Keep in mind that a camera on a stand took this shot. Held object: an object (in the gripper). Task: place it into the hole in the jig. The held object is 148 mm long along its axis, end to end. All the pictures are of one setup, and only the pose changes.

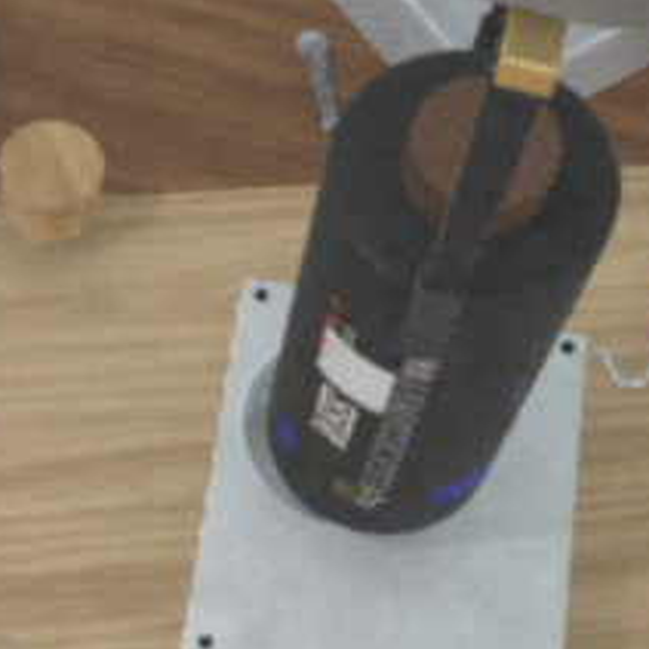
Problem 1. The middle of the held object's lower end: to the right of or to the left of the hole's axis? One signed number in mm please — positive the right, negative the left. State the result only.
5.8
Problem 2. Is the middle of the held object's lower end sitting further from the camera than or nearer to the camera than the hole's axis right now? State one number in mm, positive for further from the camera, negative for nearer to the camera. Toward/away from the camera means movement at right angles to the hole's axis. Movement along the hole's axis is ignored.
-7.7
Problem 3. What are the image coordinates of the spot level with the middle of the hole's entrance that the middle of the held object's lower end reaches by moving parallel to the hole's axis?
x=370, y=457

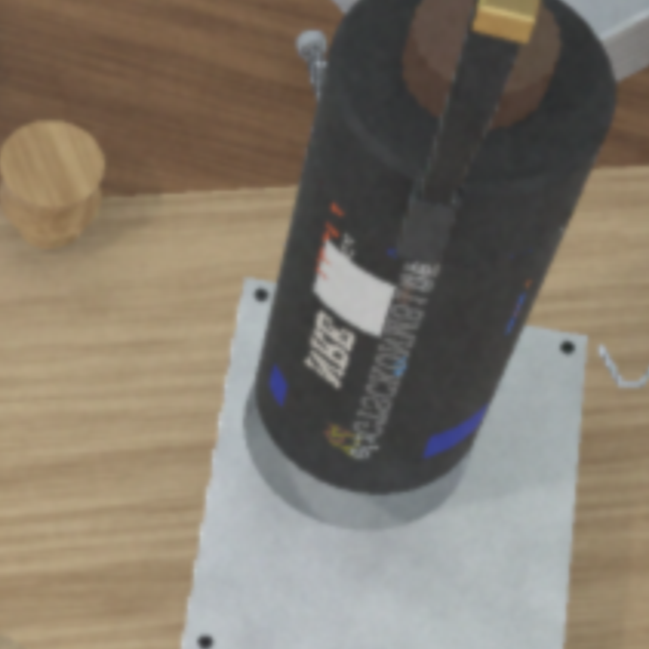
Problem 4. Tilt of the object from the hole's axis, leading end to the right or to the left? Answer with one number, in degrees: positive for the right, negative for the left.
0
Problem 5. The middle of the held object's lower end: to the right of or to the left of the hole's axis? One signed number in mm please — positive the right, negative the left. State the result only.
0.0
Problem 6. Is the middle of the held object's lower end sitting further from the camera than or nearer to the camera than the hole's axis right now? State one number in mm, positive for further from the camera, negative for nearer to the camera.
0.0
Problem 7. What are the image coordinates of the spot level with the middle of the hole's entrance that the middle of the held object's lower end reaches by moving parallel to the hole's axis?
x=357, y=428

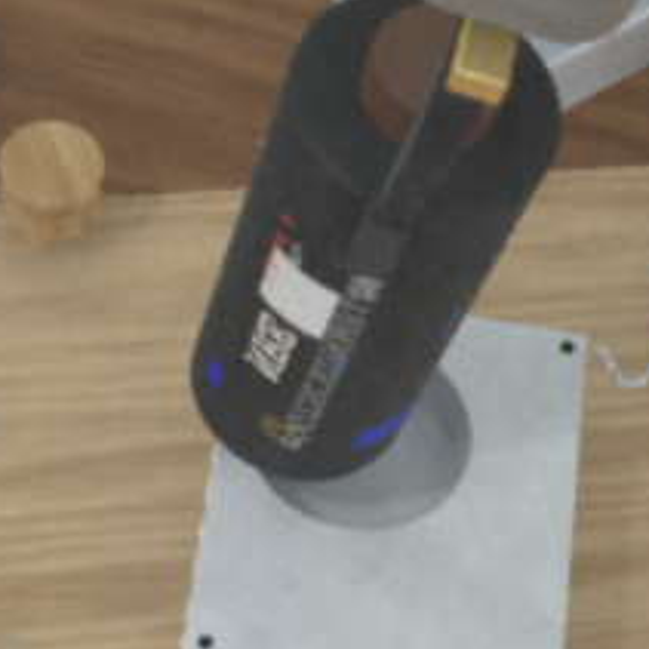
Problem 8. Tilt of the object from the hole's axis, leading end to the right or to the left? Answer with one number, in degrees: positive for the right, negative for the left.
-5
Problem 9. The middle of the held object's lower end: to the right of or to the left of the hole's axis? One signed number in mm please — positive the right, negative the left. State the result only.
-19.6
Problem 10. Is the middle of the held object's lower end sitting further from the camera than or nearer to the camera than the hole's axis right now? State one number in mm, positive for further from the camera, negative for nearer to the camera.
6.8
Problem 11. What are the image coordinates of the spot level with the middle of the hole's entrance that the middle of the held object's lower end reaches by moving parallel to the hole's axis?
x=296, y=389

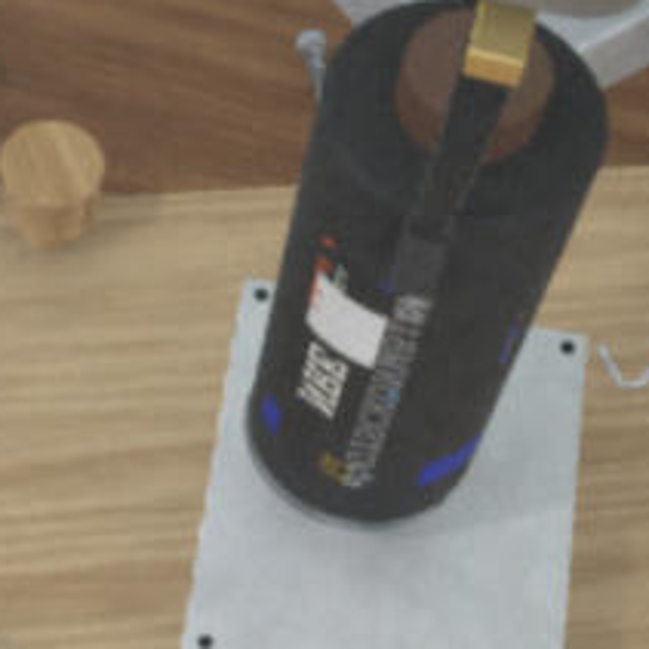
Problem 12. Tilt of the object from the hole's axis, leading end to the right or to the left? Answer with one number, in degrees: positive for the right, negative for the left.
0
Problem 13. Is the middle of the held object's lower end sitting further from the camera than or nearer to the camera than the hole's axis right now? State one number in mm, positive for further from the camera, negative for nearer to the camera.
-7.5
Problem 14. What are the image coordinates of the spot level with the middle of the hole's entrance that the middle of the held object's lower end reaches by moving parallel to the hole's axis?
x=353, y=450

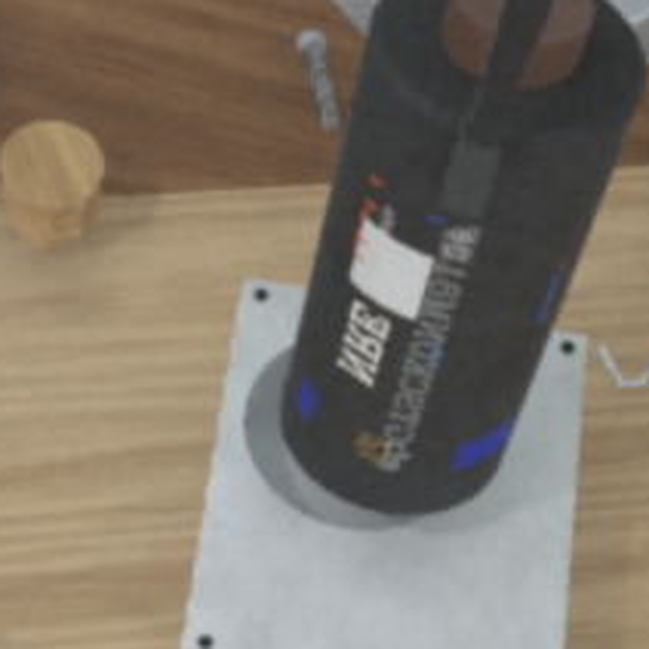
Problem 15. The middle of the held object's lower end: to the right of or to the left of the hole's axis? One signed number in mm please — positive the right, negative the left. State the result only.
8.8
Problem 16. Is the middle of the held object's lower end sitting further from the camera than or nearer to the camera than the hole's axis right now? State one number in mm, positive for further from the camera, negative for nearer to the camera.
-3.3
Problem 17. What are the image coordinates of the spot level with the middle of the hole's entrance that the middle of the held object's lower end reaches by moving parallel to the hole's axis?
x=384, y=447
